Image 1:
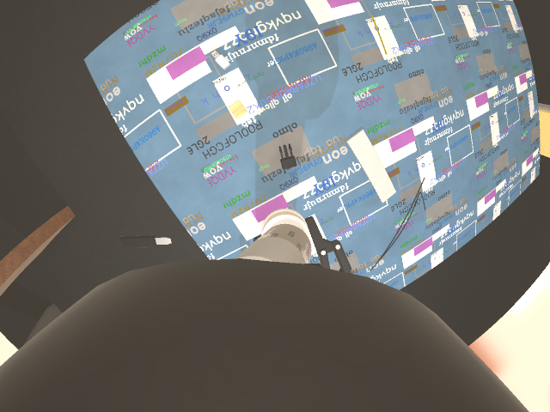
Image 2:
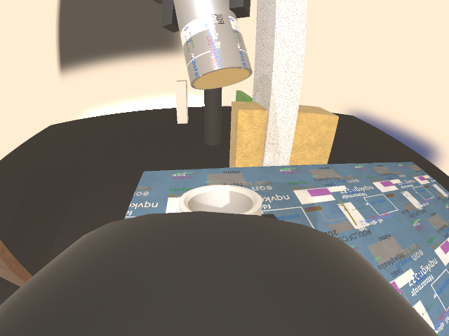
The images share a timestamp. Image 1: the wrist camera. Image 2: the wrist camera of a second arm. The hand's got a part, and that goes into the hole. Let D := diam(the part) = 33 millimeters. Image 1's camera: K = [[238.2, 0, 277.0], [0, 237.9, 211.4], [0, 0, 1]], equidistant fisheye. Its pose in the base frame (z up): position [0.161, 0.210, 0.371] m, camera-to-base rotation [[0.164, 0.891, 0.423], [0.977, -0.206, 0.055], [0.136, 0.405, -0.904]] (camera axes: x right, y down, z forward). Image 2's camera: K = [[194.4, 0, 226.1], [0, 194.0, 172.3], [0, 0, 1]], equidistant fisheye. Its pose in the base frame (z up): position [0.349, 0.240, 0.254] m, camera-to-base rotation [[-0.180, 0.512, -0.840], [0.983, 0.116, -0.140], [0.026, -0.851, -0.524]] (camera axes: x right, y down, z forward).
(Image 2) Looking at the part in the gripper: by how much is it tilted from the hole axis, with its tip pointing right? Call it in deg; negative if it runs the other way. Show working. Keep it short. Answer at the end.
Tip at [221, 79]
50 mm back along its center line: [203, 8]
If it were straight, that would be at [222, 1]
The difference has a component of 18.6 px left
At about 1.74 px/mm, that's 18.6 / 1.74 = 10.7 mm
Its back end leans asin(10.7 / 50) = 12° that way, so its tip points right
So: 12
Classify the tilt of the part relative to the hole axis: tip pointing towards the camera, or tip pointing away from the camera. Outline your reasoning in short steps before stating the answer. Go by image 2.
If it were straight, the part would be seen about 101° from end-on
It's seen about 107° from end-on
Its back end leans 107 - 101 = 6° away from the camera, so its tip points towards the camera
So: Towards
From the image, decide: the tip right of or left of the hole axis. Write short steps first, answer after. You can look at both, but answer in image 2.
Tip at [221, 79], hole at [220, 198]
Gap along the axis ≈ 61.3 mm
Pushed straight in, it lands at [222, 190]
Its miss has a component of 2.2 px right
Scale that way ≈ 1.84 px/mm
Offset = 2.2 / 1.84 = 1.2 mm
So: Right
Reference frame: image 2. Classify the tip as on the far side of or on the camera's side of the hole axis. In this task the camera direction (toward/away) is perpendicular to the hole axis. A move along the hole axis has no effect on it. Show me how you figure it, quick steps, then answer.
Image 2: tip at [221, 79], hole at [220, 198]
Image 1: tip at [285, 249], hole at [285, 238]
Let g be the gap along the axis, d the offset away from image 2's camera, and s the offset to the right in image 2
s ≈ 1.2 mm
In image 2 it looks 60.8 mm out along the axis: 0.91 g + 0.41 d = 60.8
In image 1 it looks 6.8 mm out along the axis: 0.29 g - 0.93 d - 0.2 s = 6.8
Solving: g = 61.6 mm, d = 11.6 mm
So: Far side
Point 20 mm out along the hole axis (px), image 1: [287, 245]
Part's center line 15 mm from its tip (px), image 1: [280, 256]
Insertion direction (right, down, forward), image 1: [-0.02, -0.18, 0.98]
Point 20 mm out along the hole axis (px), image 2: [219, 161]
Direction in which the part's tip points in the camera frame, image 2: [0.22, 0.96, 0.17]
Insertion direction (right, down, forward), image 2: [0.00, 0.96, 0.29]
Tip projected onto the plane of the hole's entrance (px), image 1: [282, 225]
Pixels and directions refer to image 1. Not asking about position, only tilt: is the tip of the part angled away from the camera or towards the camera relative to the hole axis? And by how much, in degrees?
4° away
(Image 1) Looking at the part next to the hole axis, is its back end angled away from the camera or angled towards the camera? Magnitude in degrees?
4° towards
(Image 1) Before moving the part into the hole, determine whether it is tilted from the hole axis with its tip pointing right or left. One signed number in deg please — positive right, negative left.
14
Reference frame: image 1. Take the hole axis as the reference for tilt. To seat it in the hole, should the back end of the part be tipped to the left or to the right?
right
